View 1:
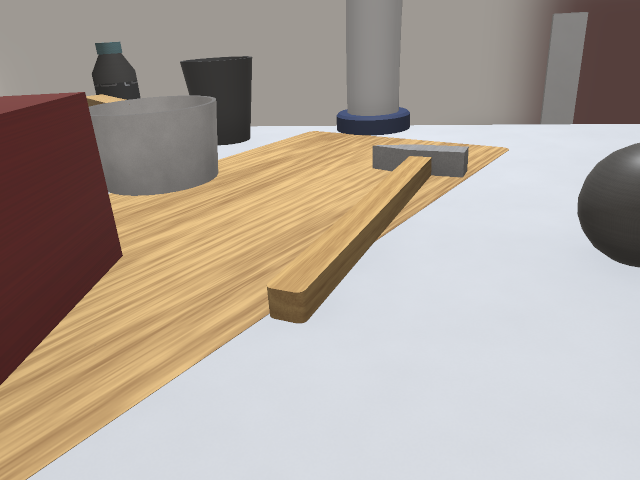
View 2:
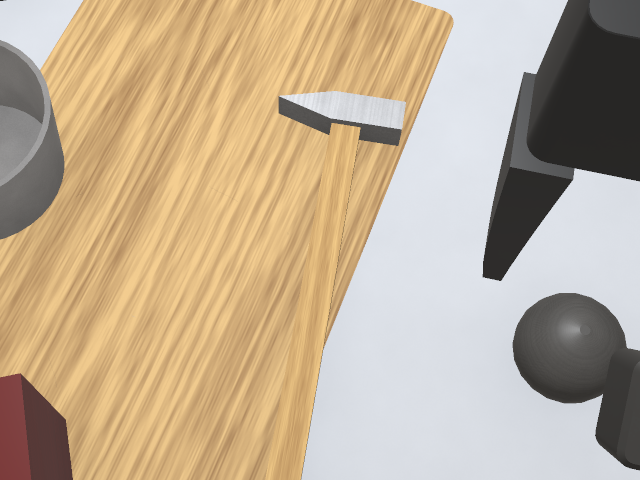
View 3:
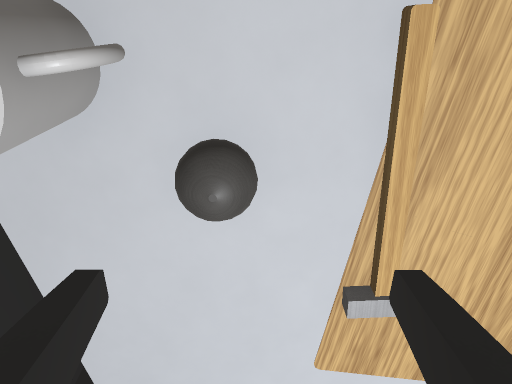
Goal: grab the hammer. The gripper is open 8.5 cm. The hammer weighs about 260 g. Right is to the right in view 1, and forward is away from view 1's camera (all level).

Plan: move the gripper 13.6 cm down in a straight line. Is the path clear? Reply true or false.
true
